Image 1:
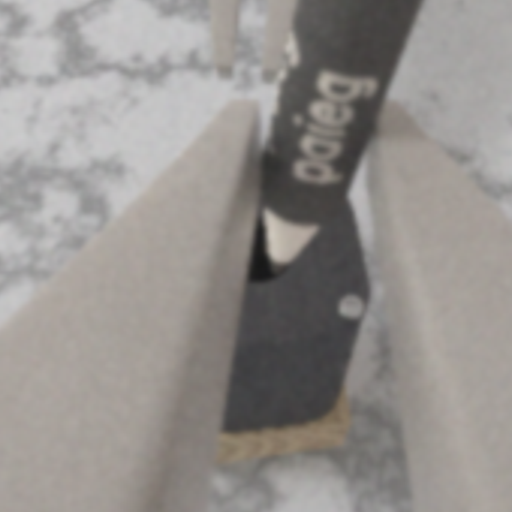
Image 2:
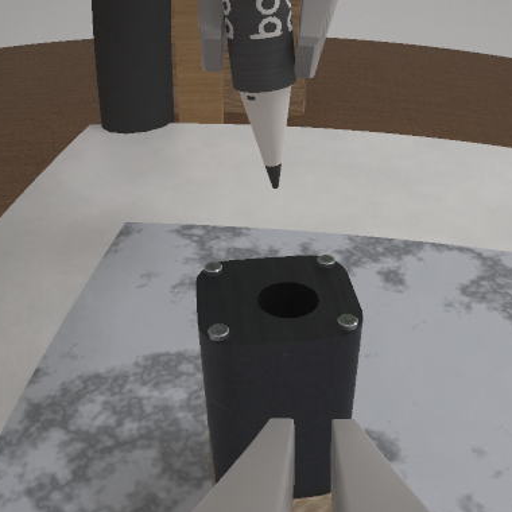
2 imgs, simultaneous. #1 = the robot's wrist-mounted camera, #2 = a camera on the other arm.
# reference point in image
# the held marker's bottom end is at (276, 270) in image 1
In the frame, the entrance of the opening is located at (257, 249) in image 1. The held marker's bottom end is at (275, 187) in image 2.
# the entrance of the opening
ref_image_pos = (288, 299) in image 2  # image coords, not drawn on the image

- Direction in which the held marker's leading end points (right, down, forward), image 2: [0.05, 0.69, 0.72]

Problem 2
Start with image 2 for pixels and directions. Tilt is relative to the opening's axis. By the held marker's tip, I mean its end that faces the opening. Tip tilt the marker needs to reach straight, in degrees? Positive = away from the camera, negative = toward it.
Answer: -2°

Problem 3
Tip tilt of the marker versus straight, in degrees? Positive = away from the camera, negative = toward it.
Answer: +2°
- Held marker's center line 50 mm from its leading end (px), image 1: (321, 123)
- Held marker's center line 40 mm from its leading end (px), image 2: (261, 52)
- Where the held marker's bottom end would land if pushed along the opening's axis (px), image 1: (272, 320)

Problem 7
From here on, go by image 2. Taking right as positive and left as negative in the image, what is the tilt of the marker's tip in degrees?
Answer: 6°

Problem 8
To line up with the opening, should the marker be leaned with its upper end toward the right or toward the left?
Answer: Its upper end should be leaned toward the right.
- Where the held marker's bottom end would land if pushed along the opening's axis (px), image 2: (274, 265)
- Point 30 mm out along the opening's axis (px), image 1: (260, 185)

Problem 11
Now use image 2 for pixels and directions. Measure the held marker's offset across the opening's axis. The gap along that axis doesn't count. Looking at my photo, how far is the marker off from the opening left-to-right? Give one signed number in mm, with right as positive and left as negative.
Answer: -4 mm

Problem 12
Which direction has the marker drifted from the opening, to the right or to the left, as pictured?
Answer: It has drifted to the left.
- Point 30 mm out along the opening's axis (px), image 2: (290, 204)

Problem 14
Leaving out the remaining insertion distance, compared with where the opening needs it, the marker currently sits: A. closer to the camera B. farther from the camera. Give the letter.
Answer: B

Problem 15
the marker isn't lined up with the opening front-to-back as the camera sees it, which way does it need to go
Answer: forward, toward the camera
